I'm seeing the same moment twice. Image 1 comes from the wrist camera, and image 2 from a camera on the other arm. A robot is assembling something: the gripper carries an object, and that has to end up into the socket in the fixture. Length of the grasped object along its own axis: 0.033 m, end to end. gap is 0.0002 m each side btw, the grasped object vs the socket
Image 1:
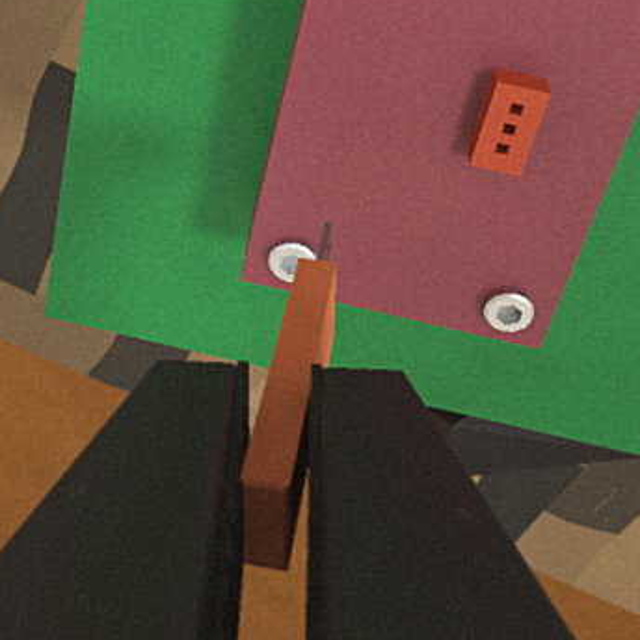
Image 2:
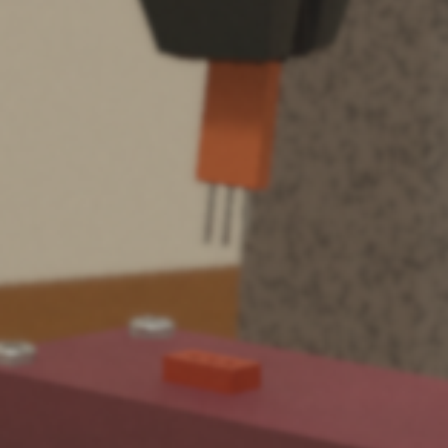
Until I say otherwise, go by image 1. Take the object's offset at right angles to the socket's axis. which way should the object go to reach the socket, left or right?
right
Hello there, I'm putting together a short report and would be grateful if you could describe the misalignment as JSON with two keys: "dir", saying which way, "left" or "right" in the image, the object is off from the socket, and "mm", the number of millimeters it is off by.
{"dir": "left", "mm": 19.1}
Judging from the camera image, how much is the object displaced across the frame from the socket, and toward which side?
19.1 mm toward the left
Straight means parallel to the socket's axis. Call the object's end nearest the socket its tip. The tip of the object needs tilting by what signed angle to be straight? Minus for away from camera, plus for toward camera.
+2°
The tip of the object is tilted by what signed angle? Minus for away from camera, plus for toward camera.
-2°
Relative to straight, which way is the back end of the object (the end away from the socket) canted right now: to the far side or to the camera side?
Camera side
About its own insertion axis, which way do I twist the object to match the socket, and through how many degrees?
Clockwise, through 11 degrees.
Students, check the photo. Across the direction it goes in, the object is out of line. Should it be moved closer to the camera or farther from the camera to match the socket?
Closer
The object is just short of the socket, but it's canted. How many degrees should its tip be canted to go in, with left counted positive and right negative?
+5°
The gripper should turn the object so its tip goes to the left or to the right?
So the tip goes to the left.
